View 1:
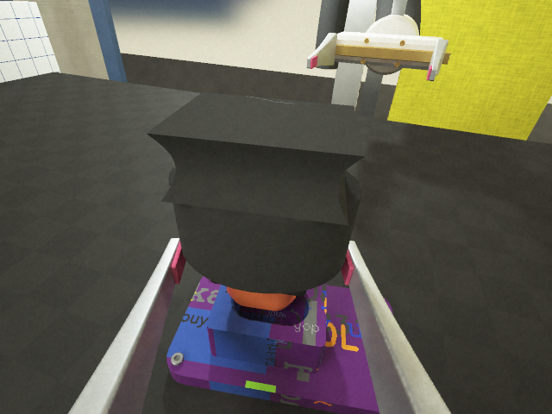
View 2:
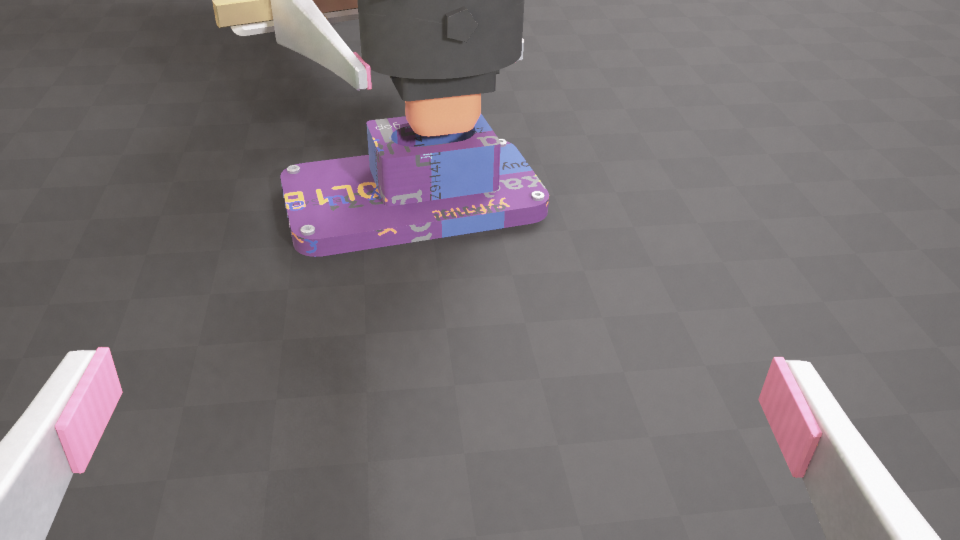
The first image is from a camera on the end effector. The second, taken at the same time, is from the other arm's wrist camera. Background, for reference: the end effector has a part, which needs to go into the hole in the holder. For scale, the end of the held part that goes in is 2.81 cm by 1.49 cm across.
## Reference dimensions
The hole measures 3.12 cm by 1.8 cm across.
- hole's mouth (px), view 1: (271, 301)
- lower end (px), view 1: (261, 295)
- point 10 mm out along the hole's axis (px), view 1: (272, 285)
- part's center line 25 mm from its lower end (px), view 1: (262, 251)
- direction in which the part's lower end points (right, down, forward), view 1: [-0.05, 0.81, 0.58]
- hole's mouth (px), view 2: (432, 132)
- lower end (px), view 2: (443, 126)
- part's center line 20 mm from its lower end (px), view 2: (443, 76)
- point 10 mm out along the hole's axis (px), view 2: (431, 107)
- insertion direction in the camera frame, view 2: [-0.02, 0.80, 0.60]
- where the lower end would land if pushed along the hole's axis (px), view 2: (443, 131)
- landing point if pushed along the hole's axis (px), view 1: (261, 298)
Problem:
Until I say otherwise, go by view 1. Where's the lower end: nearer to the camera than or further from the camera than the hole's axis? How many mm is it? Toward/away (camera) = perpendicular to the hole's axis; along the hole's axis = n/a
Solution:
1 mm further
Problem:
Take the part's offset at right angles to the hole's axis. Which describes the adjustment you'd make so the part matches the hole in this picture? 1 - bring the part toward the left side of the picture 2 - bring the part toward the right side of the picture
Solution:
2
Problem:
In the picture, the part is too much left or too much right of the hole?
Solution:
Too much left
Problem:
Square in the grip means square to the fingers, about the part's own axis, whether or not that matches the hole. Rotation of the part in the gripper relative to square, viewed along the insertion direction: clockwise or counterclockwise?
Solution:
Clockwise
